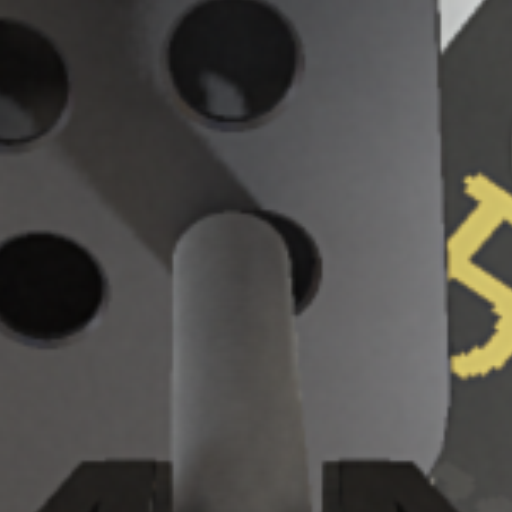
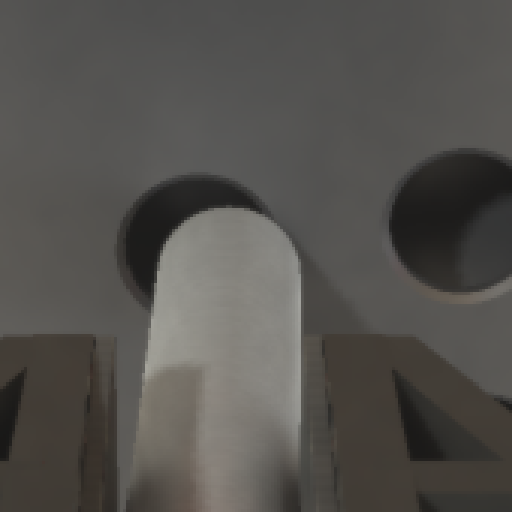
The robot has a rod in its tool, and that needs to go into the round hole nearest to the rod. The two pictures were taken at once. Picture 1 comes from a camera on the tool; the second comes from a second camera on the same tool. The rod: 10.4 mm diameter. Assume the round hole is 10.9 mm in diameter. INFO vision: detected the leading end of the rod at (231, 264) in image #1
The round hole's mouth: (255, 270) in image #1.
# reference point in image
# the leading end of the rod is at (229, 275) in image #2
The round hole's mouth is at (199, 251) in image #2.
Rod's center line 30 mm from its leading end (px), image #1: (239, 462)
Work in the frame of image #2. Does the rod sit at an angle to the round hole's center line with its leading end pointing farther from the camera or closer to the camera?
Farther
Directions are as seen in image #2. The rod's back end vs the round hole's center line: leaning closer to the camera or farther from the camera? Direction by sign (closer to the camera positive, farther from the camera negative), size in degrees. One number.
1.9
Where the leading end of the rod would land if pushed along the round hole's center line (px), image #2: (229, 268)
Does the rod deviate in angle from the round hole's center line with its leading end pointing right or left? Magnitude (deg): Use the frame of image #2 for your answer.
Right, 1.2°
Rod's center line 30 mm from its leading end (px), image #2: (218, 443)
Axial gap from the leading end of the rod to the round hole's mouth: 1.3 mm
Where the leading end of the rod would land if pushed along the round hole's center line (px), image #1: (231, 258)
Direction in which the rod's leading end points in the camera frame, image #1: [-0.03, -0.65, 0.76]
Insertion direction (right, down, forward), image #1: [-0.01, -0.63, 0.78]
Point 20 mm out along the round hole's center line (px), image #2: (196, 364)
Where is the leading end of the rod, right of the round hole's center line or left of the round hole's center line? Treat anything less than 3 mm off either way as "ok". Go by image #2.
ok
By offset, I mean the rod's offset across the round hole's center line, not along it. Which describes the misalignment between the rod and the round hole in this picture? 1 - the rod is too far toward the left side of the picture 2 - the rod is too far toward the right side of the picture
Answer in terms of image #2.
2
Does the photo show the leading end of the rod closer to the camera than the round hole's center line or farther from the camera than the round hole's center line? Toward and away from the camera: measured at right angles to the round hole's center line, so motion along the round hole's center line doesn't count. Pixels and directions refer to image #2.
Farther
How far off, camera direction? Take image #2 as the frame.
1.3 mm too far from the camera.
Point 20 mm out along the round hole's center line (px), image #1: (257, 388)
